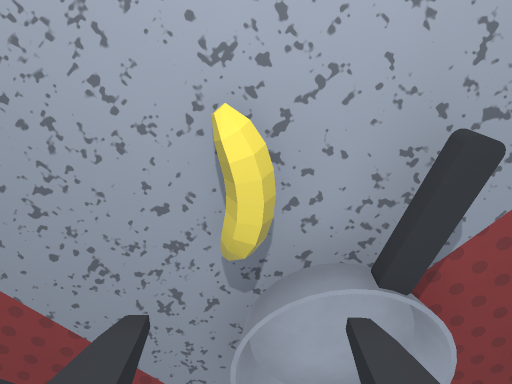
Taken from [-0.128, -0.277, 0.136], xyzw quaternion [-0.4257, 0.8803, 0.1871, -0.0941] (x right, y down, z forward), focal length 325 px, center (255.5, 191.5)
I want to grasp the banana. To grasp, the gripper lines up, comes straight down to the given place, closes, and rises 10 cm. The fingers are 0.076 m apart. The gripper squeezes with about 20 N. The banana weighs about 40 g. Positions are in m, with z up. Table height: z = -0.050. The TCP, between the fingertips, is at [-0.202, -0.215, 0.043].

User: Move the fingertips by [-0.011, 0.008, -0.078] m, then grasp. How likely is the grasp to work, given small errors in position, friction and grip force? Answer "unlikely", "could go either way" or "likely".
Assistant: could go either way
